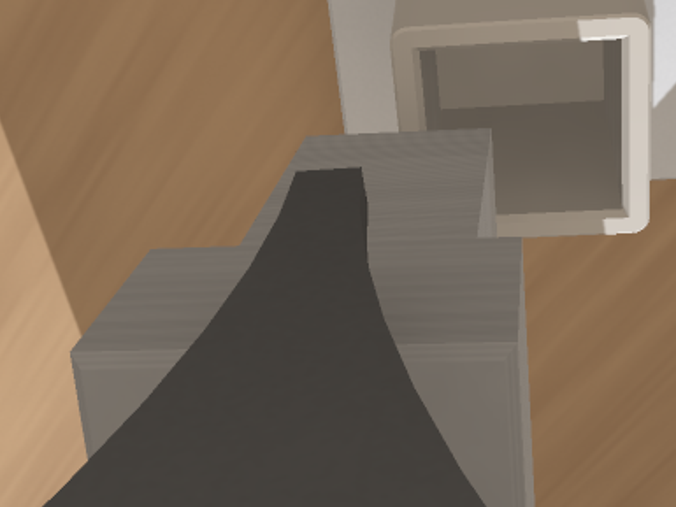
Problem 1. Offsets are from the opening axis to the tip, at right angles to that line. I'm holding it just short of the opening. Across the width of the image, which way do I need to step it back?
To the right.

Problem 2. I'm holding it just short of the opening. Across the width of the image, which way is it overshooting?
To the left.

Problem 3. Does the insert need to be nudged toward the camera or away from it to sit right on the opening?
Toward it

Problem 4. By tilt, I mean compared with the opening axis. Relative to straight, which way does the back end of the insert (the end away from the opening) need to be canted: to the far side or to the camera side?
Far side

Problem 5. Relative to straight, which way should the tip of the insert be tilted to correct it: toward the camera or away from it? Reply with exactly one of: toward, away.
toward

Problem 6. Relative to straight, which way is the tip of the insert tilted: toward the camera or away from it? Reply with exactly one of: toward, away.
away

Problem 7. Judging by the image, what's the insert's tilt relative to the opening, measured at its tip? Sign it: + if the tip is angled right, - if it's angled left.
3°
